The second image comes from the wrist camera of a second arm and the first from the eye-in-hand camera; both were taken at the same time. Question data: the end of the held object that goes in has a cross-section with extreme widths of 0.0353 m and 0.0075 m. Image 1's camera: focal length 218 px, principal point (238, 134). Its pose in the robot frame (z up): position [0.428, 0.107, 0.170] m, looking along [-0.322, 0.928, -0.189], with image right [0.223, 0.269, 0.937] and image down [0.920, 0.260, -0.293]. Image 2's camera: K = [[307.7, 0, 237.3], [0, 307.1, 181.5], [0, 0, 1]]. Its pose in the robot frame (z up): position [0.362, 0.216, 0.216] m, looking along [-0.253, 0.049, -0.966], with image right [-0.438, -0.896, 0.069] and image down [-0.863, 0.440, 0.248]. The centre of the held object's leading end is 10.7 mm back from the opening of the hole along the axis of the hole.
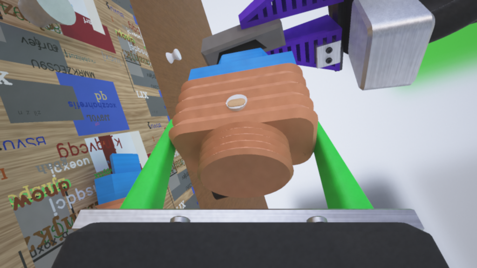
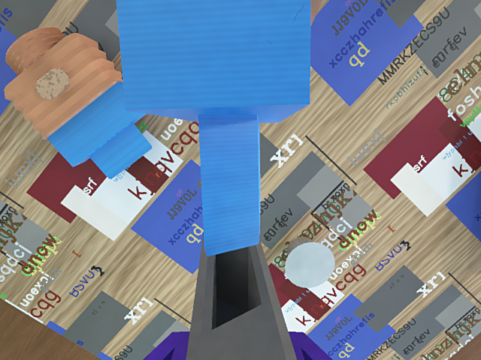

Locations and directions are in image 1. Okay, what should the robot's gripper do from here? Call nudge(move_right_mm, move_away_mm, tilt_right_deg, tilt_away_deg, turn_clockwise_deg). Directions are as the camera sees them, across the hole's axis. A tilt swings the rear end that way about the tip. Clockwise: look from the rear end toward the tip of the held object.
nudge(-1.6, 1.6, 4, -2, -8)
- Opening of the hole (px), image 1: (239, 51)
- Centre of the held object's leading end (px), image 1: (242, 56)
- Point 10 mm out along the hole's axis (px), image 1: (240, 58)
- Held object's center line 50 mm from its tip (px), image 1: (243, 110)
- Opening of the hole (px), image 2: (233, 267)
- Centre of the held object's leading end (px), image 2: (240, 222)
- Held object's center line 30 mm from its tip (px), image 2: (236, 60)
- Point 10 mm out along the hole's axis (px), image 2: (233, 222)
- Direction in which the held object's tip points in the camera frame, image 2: [0.03, 0.99, 0.16]
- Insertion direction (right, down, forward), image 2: [0.00, 0.97, 0.23]
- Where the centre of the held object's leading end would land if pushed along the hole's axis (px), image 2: (240, 272)
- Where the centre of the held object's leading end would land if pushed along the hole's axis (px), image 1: (241, 49)
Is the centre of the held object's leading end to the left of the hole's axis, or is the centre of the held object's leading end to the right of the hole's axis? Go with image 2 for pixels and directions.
Right
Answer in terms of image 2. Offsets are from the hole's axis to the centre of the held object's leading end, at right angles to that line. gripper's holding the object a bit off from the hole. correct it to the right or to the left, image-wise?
to the left
